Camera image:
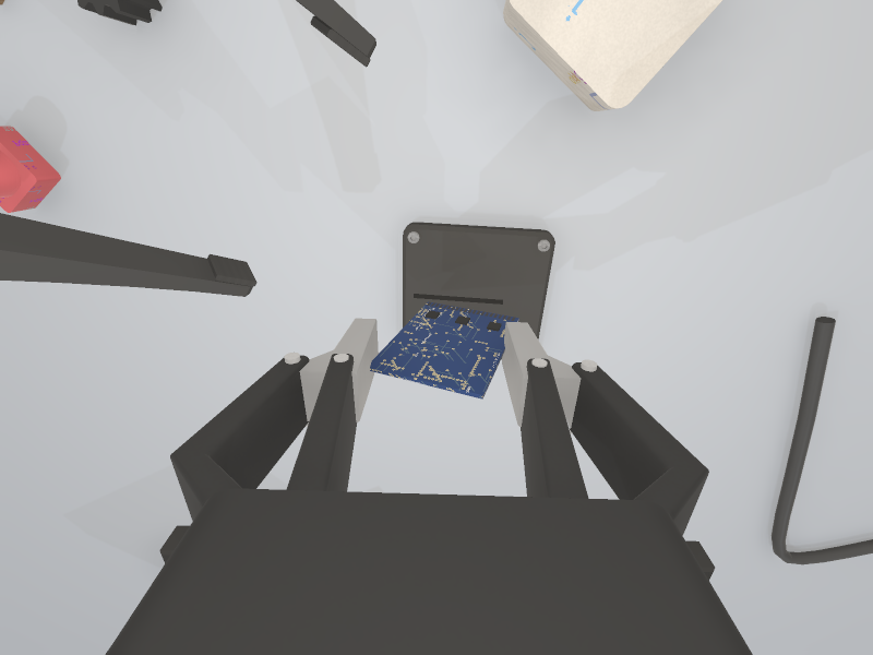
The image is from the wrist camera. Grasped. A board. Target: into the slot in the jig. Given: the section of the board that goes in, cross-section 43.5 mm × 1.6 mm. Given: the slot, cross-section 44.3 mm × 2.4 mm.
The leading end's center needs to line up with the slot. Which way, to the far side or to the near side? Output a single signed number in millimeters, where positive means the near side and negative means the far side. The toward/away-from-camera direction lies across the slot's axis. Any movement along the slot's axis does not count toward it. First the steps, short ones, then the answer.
Leading end at (471, 310), slot at (457, 298)
Gap along the axis ≈ 14.1 mm
Pushed straight in, it lands at (472, 299)
Its miss has a component of 0.7 px to the near side
Scale that way ≈ 1.89 px/mm
Offset = 0.7 / 1.89 = 0.4 mm
Answer: -0.4
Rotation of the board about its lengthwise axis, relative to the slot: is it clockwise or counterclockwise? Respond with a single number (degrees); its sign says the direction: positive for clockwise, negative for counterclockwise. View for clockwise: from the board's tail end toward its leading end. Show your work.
Across its leading end, its midline runs from (428, 303) to (518, 319)
Matched to the slot, that would run from (428, 302) to (518, 320)
So it's rolled about 1° counterclockwise
Answer: -1
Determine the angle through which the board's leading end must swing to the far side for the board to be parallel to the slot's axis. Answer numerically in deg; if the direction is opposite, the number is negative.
4
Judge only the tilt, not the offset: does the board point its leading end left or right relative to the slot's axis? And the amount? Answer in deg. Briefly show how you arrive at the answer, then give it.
Leading end at (471, 310)
50 mm back along its center line: (430, 370)
If it were straight, that would be at (470, 368)
The difference has a component of 40.1 px left
At about 2.83 px/mm, that's 40.1 / 2.83 = 14.2 mm
Its tail end leans asin(14.2 / 50) = 16° that way, so its leading end points right
Answer: Right, 16 degrees
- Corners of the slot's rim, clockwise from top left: (413, 293), (503, 299), (502, 304), (413, 298)
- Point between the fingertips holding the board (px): (440, 341)
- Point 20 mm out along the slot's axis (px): (456, 315)
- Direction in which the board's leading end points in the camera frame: [0.37, -0.46, 0.81]
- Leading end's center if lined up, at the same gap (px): (456, 310)
